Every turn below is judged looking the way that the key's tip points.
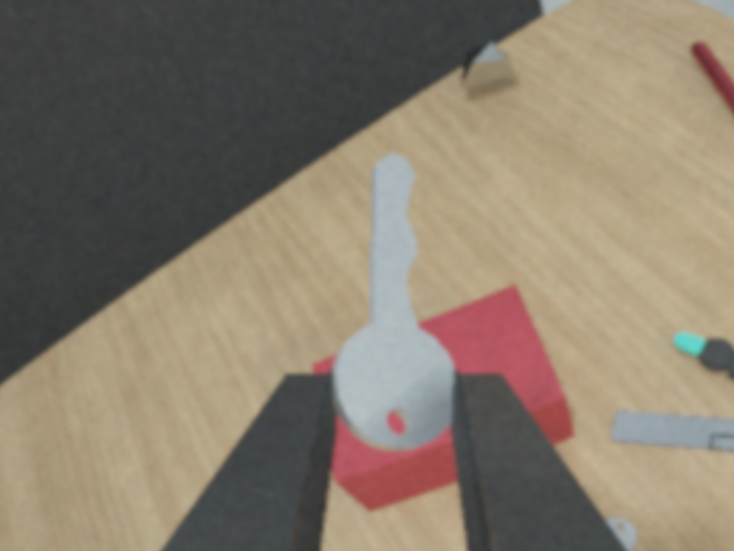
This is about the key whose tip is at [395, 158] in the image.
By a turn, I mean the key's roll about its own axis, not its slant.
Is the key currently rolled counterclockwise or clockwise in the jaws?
clockwise
